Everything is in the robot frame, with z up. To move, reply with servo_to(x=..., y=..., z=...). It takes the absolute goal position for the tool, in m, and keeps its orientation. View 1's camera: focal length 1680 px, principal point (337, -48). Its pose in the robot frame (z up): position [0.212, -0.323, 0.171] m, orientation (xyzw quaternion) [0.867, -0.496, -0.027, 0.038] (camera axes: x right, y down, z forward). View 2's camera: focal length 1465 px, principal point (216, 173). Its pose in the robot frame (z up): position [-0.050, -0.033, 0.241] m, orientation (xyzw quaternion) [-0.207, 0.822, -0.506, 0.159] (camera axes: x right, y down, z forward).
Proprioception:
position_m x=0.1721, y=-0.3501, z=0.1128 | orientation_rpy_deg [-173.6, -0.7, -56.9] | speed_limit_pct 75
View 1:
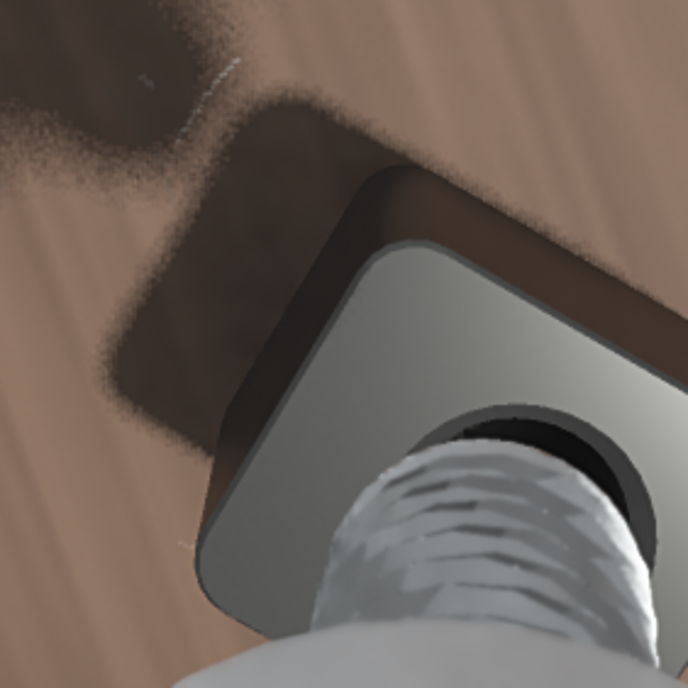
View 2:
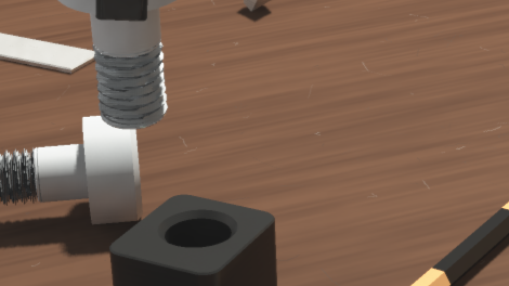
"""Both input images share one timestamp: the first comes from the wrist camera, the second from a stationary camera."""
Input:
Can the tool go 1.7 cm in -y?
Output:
servo_to(x=0.1721, y=-0.3671, z=0.1128)
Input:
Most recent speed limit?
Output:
75%
